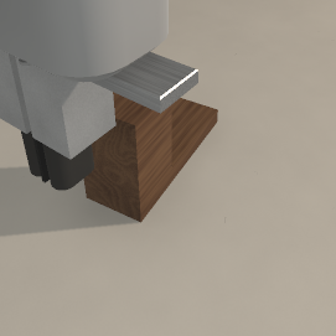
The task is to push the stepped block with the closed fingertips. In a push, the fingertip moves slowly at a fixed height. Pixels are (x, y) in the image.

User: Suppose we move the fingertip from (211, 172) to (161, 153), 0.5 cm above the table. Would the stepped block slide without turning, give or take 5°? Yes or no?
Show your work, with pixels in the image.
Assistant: In the image, it goes mostly left.
The center of mass is at (139, 142). Projected to the push's height, it's at (140, 171).
The push's line passes above the center of mass.
Pushing left, above the center of mass, turns it counterclockwise.
Answer: No
